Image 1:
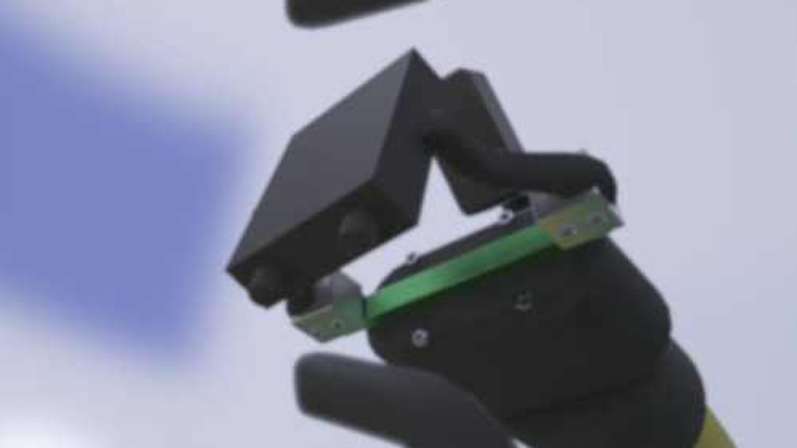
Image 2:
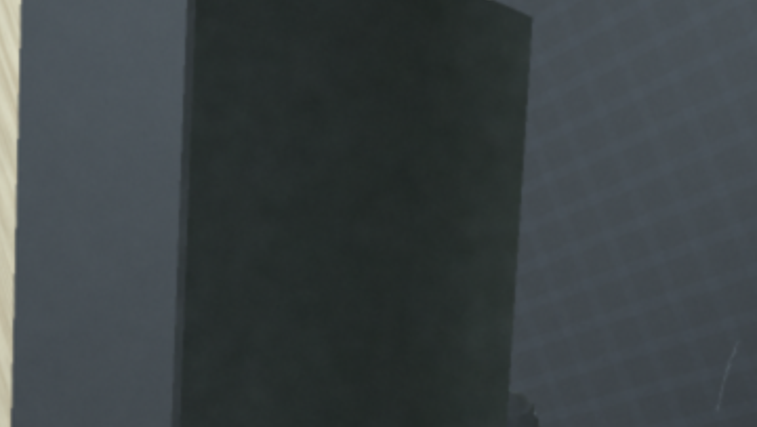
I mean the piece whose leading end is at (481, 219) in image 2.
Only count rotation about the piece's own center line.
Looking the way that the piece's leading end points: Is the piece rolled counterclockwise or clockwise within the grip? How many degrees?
clockwise, 5°

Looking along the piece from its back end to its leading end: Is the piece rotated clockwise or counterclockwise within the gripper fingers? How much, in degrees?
clockwise, 5°
